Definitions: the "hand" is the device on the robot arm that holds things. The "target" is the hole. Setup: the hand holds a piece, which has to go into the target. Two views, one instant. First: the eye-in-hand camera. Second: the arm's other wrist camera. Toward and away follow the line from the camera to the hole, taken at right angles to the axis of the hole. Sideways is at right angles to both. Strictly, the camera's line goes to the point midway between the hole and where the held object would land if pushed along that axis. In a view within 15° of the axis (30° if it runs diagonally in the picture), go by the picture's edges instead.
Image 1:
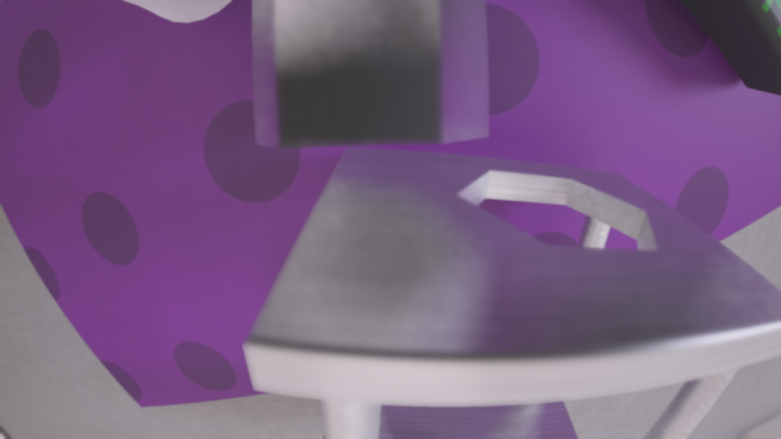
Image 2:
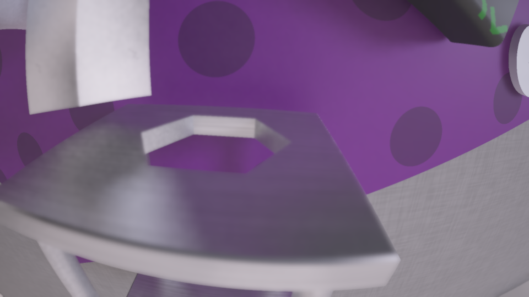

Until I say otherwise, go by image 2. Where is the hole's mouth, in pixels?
(212, 136)

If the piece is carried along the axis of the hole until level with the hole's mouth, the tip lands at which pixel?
(97, 130)

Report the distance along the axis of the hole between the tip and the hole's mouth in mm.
6 mm

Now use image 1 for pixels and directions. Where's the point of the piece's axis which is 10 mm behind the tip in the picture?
(367, 47)

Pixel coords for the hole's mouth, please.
(562, 203)

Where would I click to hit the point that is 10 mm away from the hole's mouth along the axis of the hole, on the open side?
(579, 123)

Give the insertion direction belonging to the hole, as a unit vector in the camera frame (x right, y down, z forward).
[-0.06, 0.91, 0.40]

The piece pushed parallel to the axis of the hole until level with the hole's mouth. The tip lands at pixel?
(367, 188)

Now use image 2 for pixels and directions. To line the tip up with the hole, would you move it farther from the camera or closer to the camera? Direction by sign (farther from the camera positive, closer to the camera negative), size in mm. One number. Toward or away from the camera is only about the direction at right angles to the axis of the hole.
-11

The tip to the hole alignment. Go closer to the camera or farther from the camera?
Closer

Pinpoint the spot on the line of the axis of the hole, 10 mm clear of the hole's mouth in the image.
(212, 78)

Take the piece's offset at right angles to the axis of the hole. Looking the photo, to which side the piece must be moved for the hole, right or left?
Right

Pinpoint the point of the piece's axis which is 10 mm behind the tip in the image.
(90, 50)

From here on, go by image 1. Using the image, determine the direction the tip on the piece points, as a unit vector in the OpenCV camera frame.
[0.03, 0.96, 0.27]

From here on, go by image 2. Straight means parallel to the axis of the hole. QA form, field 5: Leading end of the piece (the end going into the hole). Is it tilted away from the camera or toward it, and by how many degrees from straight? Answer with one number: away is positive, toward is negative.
-10°

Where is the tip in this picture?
(93, 101)

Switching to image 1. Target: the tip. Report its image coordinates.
(369, 137)
